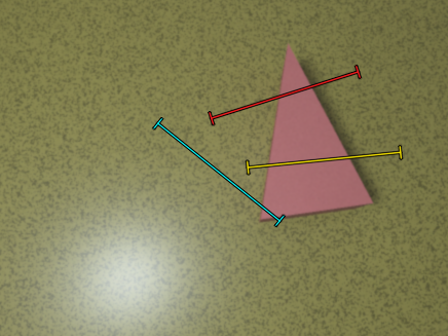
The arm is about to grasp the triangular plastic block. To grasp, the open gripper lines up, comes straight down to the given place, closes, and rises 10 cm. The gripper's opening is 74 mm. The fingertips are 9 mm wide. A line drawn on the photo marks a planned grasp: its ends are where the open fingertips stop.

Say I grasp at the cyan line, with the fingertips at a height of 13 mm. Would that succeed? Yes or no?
No
